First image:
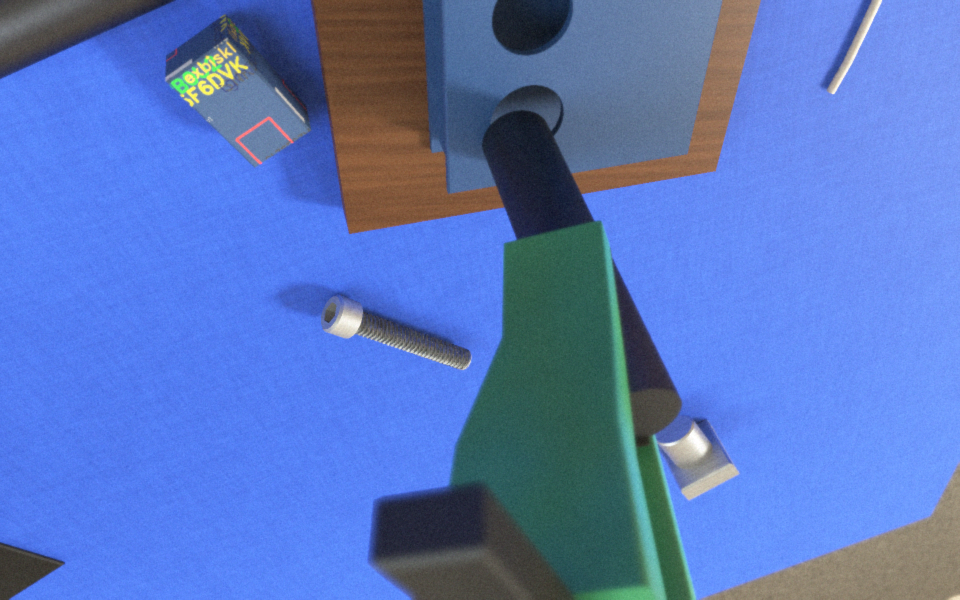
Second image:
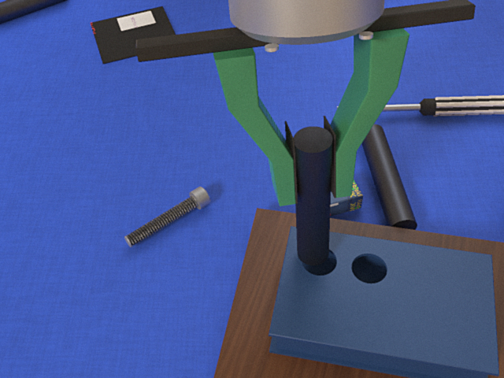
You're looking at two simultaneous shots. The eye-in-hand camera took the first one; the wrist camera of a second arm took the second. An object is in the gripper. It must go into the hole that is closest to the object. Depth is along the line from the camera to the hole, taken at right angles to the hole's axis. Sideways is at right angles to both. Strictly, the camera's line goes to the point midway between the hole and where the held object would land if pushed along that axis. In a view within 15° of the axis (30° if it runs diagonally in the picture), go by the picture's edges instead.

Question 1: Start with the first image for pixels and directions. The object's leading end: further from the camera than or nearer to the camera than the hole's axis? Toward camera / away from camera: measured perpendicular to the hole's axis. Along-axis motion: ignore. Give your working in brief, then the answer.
The first image: tip at [515, 139], hole at [527, 119]
The second image: tip at [313, 252], hole at [319, 260]
Let g be the gap along the axis, d the offset away from the first image's camera, and s the offset to the right in the first image
s ≈ -4.6 mm
In the first image it looks 2.6 mm out along the axis: 0.61 g + 0.8 d + 0.02 s = 2.6
In the second image it looks 3.9 mm out along the axis: 0.55 g - 0.33 d - 0.77 s = 3.9
Solving: g = 1.8 mm, d = 2.0 mm
Final answer: Further
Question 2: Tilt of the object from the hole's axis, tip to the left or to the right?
Right
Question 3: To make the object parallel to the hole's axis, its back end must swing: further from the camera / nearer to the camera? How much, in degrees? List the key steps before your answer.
Tip at [515, 139]
50 mm back along its center line: [582, 294]
If it were straight, that would be at [593, 283]
The difference has a component of 4.4 px further from the camera
At about 3.36 px/mm, that's 4.4 / 3.36 = 1.3 mm
Its back end leans asin(1.3 / 50) = 1° that way, so its tip points nearer to the camera
Final answer: Nearer, 1°
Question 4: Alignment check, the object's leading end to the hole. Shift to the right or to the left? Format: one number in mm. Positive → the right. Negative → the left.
4.6
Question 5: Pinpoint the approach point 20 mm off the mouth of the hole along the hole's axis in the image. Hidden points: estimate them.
[555, 169]
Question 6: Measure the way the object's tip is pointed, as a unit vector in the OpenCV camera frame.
[-0.23, -0.73, 0.65]
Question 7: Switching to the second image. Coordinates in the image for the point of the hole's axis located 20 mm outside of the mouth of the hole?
[321, 238]
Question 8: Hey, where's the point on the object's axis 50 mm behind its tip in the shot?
[312, 186]
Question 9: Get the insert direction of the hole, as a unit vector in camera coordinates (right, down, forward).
[0.04, 0.64, 0.77]
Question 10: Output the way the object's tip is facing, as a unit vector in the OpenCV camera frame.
[0.08, 0.67, 0.74]
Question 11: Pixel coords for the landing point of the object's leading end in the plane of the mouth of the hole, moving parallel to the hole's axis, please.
[312, 254]
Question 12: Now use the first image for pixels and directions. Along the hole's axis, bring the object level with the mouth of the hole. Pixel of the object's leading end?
[513, 135]
